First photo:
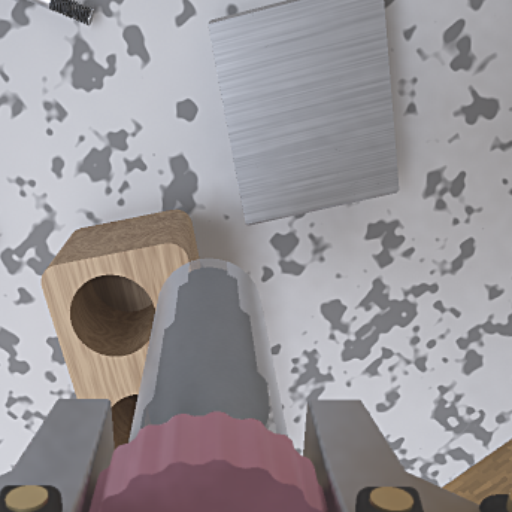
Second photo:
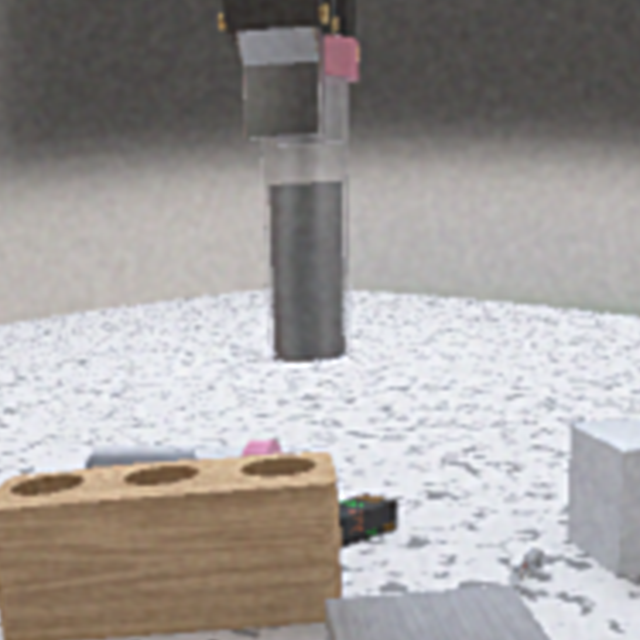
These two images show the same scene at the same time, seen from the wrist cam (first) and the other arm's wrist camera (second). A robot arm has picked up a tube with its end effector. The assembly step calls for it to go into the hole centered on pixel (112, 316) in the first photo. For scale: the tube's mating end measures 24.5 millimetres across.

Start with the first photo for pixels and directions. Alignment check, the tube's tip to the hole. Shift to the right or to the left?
Left
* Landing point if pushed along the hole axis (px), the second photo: [315, 489]
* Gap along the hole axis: 40.8 mm
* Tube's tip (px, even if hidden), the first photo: [209, 308]
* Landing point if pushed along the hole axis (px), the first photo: [209, 261]
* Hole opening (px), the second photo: [278, 466]
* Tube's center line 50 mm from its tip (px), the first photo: [208, 405]
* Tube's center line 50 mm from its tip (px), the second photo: [305, 187]
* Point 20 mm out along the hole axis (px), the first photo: [104, 342]
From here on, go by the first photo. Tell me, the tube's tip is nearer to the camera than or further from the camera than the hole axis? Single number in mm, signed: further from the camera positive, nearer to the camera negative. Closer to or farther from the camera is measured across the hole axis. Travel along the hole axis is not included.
-22.9
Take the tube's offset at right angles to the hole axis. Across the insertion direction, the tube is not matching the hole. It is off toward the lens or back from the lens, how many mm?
Toward the lens, 22.9 mm.
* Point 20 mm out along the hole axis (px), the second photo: [275, 407]
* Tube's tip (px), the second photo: [310, 356]
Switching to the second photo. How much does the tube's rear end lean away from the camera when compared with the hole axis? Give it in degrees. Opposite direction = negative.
0
